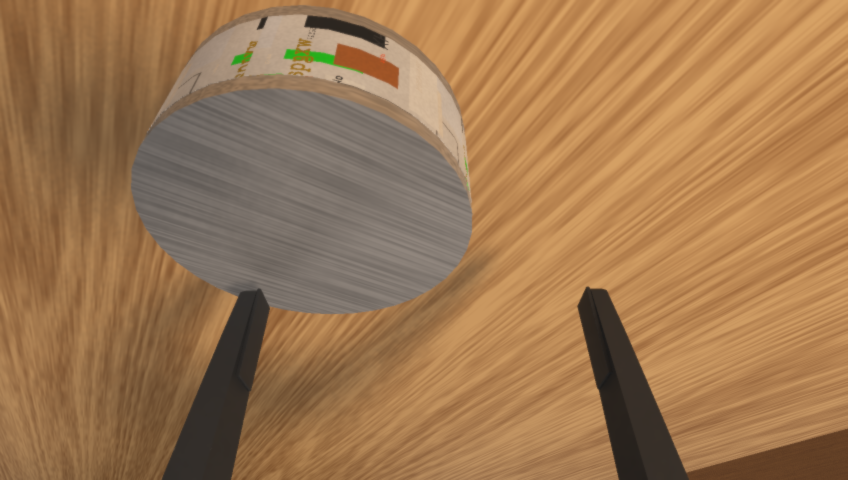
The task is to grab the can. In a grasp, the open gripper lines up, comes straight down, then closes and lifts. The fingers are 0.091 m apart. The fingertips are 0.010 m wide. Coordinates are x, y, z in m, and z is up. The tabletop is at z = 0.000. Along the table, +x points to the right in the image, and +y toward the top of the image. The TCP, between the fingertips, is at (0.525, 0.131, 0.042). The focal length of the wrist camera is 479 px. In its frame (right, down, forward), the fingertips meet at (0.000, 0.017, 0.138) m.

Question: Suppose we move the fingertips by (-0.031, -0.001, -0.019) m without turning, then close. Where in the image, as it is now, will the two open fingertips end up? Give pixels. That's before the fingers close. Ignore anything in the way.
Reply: (179, 249) and (469, 247)

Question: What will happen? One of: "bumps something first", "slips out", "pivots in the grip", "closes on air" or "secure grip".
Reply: secure grip

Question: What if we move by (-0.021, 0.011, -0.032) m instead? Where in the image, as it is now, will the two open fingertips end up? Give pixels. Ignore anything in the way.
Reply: (210, 193) and (501, 191)

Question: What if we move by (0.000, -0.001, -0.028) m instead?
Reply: (284, 227) and (561, 225)
